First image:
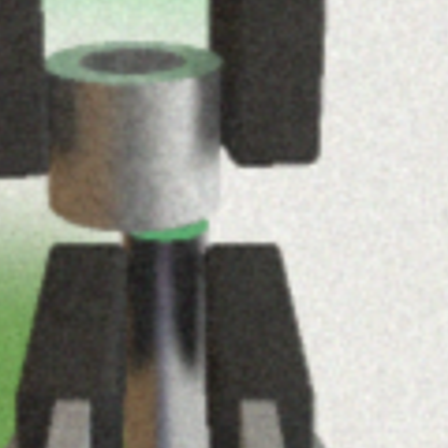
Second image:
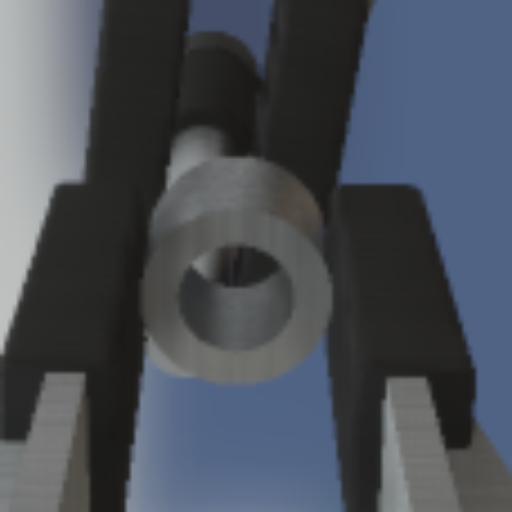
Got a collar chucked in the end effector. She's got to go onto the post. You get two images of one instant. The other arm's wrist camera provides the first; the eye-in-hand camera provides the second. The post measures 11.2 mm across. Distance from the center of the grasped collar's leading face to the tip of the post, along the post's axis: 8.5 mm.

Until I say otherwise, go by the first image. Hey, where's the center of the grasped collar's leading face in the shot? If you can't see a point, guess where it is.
[134, 203]
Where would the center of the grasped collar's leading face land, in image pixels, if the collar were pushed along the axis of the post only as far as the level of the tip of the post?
[134, 273]
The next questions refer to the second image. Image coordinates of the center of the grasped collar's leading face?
[236, 238]
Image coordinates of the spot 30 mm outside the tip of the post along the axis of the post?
[176, 466]
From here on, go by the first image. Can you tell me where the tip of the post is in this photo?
[165, 224]
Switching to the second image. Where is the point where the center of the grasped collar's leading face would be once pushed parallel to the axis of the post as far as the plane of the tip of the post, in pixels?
[237, 210]
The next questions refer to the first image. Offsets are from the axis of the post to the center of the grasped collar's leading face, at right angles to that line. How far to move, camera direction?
16 mm away from the camera.
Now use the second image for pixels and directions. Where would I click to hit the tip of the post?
[188, 335]
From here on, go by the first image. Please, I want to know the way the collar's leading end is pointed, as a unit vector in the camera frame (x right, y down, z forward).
[0.00, 0.91, 0.41]
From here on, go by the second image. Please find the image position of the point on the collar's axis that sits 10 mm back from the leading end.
[236, 275]
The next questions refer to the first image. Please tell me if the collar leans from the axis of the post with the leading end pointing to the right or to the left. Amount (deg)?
0°
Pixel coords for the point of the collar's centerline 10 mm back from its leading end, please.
[132, 116]
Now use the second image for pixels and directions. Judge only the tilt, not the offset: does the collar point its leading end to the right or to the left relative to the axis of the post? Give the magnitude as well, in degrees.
0°
